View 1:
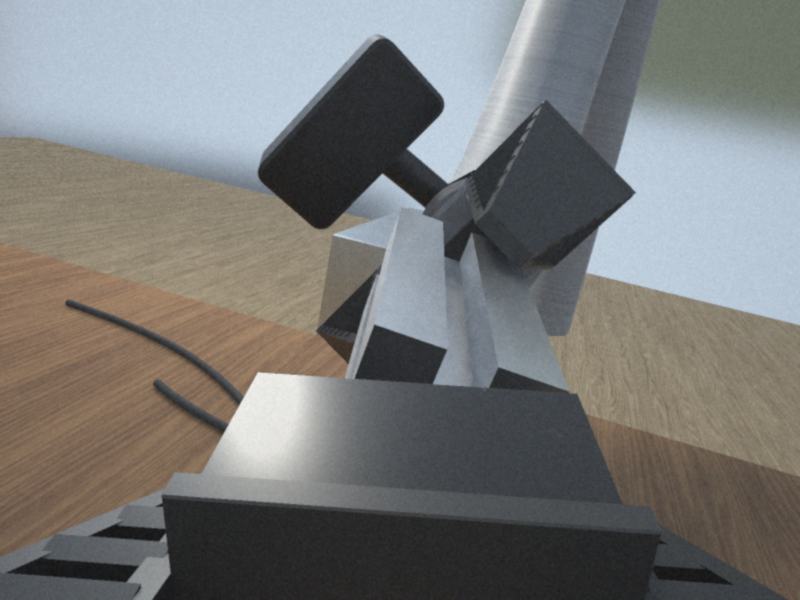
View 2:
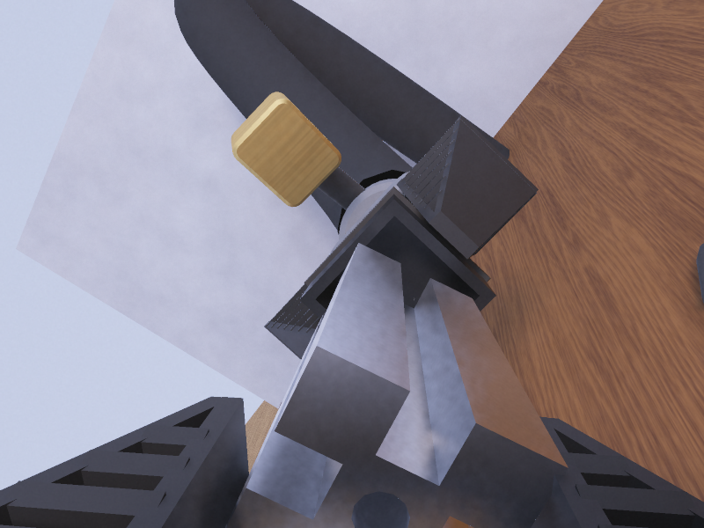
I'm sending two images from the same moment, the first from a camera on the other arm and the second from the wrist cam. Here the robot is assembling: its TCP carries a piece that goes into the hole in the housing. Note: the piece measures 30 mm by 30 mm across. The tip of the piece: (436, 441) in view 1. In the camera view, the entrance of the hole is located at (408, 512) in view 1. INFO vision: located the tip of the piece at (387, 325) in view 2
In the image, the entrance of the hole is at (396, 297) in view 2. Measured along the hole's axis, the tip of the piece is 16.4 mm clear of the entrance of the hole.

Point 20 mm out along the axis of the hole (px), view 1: (413, 426)
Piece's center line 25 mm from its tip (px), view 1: (436, 365)
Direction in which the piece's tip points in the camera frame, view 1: [-0.05, 0.36, -0.93]
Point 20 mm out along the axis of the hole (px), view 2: (397, 318)
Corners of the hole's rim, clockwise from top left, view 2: (394, 215), (479, 295), (398, 375), (315, 299)
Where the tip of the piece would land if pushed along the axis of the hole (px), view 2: (387, 307)
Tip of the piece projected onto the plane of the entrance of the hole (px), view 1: (436, 514)
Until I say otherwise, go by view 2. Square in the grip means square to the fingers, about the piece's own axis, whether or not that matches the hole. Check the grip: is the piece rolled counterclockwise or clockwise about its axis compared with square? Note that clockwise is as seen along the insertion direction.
Clockwise
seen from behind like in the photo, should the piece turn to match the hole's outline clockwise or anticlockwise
clockwise
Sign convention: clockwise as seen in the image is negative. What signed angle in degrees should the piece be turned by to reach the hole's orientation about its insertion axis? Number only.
-17
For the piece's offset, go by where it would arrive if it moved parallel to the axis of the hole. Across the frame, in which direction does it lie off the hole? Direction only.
left
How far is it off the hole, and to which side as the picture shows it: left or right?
2.3 mm to the left
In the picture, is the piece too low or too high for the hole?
It's too low in the picture.
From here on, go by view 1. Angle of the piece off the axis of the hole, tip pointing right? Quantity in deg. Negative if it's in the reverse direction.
0
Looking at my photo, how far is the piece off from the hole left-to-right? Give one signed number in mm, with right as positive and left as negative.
+3.5 mm
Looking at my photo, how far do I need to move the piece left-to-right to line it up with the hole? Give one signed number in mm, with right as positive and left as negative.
-3.5 mm
